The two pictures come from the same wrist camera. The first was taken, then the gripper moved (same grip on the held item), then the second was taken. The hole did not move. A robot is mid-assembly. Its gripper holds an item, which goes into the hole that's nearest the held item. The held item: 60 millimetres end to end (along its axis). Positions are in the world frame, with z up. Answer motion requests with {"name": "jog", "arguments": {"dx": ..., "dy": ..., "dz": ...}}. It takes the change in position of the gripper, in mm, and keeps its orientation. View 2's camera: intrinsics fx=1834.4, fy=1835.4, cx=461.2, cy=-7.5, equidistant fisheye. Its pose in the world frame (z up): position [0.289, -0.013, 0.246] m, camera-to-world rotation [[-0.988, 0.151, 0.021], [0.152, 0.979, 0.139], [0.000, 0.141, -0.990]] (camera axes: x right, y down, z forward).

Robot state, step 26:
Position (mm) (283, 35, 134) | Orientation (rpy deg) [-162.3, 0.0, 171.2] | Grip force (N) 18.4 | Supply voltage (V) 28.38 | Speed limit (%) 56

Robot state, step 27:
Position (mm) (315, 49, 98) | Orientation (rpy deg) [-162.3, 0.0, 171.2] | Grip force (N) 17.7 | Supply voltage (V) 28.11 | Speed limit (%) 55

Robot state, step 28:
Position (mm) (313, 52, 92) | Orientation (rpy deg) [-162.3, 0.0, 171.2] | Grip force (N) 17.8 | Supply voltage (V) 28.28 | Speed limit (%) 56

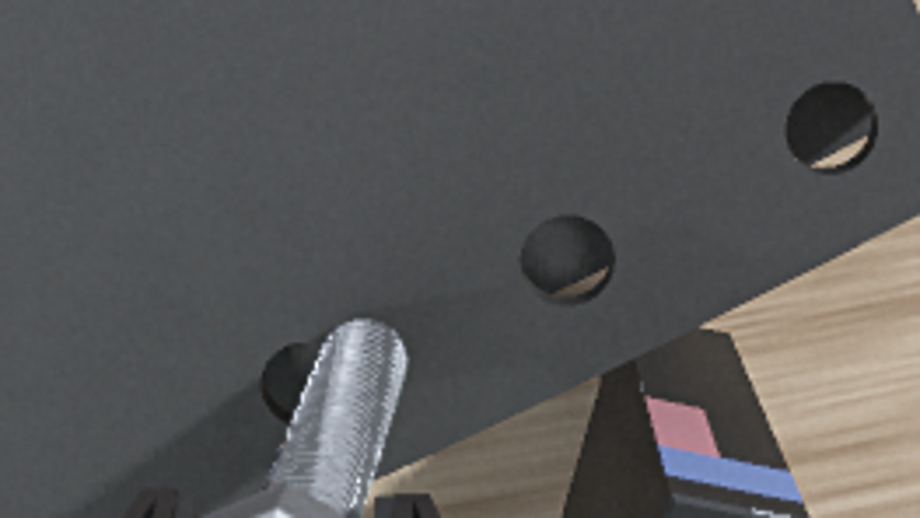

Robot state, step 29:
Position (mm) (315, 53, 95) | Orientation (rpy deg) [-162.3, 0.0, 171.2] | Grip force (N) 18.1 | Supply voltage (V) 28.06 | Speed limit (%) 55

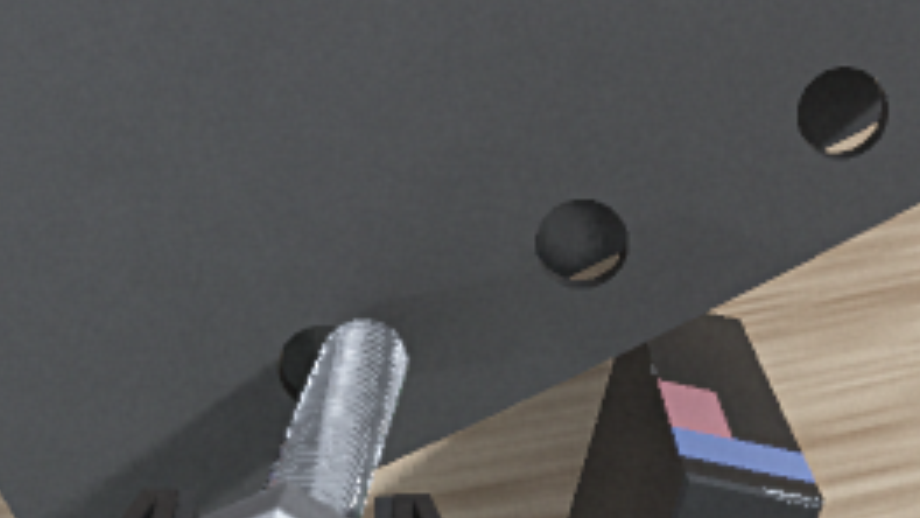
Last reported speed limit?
55%
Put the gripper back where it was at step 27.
{"name": "jog", "arguments": {"dx": 0, "dy": -4, "dz": 3}}
